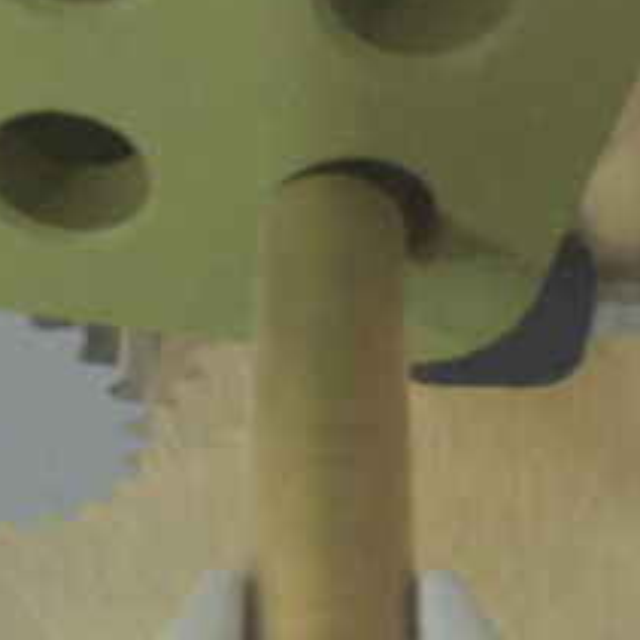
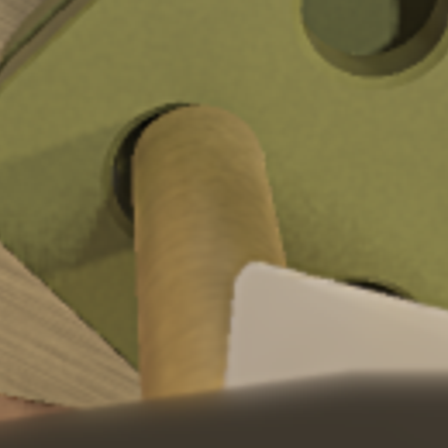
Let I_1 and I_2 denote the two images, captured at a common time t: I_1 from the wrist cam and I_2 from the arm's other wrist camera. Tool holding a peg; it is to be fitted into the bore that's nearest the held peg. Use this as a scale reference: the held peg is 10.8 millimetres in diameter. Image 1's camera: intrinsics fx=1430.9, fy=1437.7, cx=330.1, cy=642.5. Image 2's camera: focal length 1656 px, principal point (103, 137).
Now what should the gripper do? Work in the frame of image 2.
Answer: Tilt the peg's back end 2° left and 5° towards the camera, pivoting on its tip. Move the peg 1 mm left and 2 mm away from the camera. Then slide it straight in.
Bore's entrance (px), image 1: (357, 225)
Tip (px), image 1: (330, 231)
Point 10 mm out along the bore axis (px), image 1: (353, 335)
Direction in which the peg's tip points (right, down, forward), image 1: [0.00, -0.87, 0.50]
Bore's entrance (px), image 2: (183, 180)
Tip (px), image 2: (197, 165)
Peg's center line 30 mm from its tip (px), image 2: (221, 357)
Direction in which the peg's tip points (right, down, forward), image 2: [0.00, -0.41, 0.91]
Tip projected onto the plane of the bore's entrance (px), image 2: (197, 162)
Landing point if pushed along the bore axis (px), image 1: (330, 224)

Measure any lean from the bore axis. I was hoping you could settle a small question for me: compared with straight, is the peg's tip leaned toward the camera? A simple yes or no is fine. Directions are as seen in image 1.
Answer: No

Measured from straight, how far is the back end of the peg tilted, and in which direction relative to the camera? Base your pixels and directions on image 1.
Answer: 5°, toward the camera
